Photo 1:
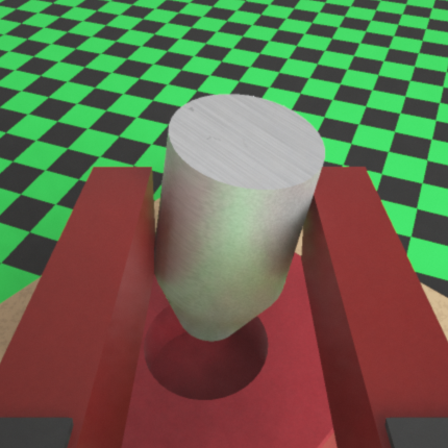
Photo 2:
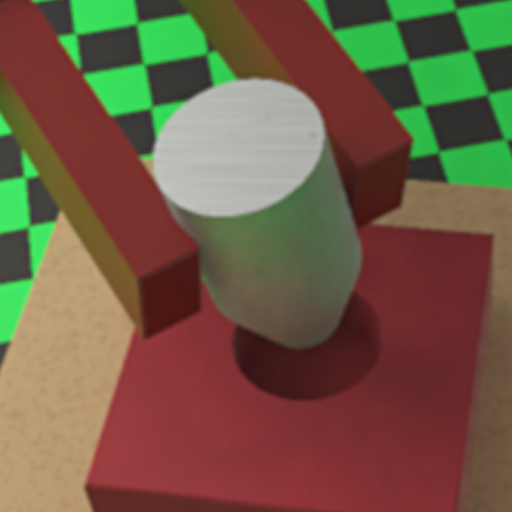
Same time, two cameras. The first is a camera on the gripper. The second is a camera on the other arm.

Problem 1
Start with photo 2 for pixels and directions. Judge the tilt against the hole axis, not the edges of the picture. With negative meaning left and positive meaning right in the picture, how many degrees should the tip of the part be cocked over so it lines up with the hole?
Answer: -8°

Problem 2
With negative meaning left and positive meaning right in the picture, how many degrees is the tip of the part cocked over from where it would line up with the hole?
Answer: 8°

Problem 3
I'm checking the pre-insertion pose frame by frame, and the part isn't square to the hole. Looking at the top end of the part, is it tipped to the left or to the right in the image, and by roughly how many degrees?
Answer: To the left, about 8°

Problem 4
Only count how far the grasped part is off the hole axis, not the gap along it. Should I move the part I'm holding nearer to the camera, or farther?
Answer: I should move it farther.

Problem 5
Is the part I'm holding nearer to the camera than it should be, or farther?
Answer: It's nearer than it should be.

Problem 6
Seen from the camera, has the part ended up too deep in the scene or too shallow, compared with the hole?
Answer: Too shallow

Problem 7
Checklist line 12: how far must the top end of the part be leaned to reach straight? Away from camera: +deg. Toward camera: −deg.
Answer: 4°

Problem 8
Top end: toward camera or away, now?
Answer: toward
